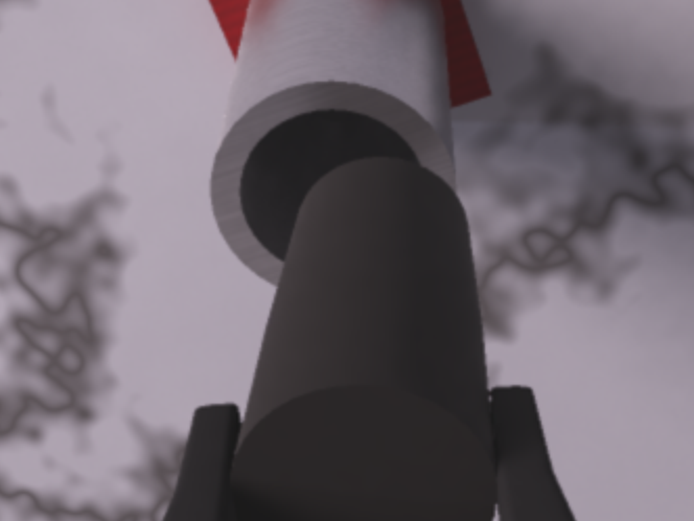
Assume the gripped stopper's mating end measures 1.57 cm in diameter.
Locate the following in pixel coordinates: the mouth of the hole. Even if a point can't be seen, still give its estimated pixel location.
(333, 195)
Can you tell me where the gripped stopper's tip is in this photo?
(382, 234)
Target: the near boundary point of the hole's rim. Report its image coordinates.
(336, 109)
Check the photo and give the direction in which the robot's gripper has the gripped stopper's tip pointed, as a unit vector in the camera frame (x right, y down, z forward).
[0.05, -0.53, 0.85]
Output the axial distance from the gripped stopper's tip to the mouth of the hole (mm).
12 mm
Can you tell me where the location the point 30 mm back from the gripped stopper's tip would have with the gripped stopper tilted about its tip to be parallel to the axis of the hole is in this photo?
(379, 467)
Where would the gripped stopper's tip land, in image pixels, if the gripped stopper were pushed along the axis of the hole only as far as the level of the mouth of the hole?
(383, 165)
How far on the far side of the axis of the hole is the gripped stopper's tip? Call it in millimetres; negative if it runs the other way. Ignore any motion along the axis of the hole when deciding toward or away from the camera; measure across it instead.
-3
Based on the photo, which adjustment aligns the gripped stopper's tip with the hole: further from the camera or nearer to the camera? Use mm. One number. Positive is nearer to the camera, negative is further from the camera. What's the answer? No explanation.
-3
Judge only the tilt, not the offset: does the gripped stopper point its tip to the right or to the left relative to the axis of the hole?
right
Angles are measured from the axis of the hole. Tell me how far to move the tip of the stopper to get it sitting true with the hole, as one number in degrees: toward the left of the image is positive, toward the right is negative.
2°
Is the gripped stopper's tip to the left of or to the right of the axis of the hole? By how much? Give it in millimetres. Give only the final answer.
right, 4 mm
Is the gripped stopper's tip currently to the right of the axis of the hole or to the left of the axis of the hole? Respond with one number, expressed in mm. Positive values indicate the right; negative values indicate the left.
+4
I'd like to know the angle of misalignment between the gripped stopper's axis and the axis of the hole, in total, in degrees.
2°
